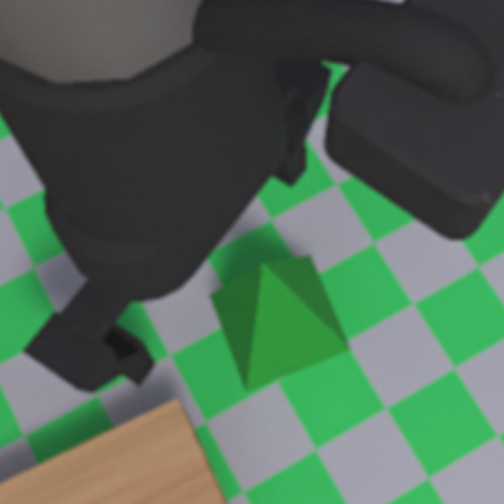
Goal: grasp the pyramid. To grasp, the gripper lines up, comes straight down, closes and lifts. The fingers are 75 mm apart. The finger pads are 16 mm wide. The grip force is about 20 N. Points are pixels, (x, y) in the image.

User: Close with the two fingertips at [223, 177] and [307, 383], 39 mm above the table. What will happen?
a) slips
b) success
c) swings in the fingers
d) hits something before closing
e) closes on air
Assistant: b
